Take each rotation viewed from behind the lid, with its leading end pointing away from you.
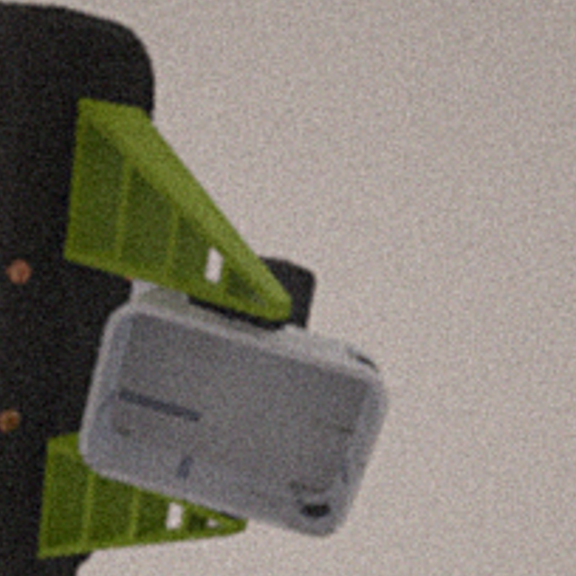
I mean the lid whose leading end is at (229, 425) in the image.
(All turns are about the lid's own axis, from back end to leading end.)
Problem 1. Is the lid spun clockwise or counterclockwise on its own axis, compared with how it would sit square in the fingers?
Counterclockwise
